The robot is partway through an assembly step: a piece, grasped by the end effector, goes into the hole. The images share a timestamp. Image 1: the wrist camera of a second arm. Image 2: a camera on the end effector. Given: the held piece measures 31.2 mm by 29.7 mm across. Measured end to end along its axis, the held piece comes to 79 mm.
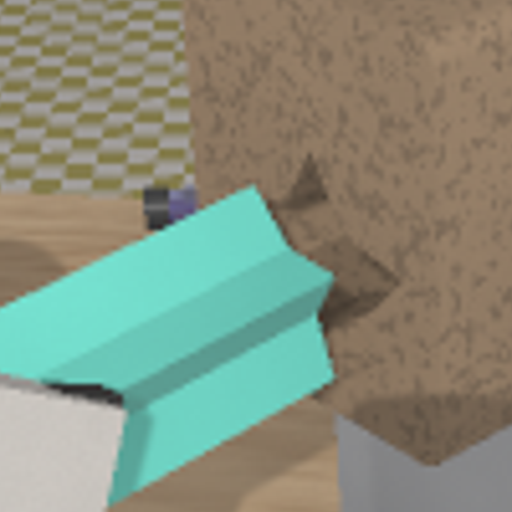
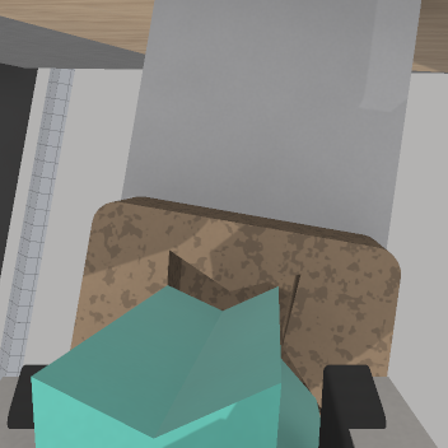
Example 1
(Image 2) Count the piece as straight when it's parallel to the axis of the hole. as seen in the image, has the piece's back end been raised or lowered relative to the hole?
it's been raised.

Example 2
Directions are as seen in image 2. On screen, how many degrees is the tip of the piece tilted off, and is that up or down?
3°, down

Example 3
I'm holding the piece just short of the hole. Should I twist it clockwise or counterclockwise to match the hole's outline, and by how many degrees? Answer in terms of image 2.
Clockwise, 10 degrees.

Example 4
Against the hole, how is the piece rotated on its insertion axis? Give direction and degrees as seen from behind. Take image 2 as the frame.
Anticlockwise 10°

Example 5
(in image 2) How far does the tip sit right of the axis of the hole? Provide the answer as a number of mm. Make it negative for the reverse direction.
+1.1

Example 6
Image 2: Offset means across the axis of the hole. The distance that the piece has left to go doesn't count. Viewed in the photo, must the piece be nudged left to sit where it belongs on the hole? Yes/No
Yes

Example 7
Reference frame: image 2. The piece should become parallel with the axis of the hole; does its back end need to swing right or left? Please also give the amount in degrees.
Left, 1°
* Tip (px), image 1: (276, 285)
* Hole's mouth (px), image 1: (316, 272)
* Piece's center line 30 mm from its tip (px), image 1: (112, 371)
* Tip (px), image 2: (223, 365)
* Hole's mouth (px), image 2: (219, 354)
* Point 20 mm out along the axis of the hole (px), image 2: (209, 385)
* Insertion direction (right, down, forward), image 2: [0.12, 0.10, 0.99]
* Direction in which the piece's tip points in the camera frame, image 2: [0.11, 0.16, 0.98]
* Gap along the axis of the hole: 6.8 mm
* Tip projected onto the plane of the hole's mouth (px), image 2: (226, 356)
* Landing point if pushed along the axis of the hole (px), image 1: (311, 269)

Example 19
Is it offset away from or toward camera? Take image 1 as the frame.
Away

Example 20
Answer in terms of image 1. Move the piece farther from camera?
No
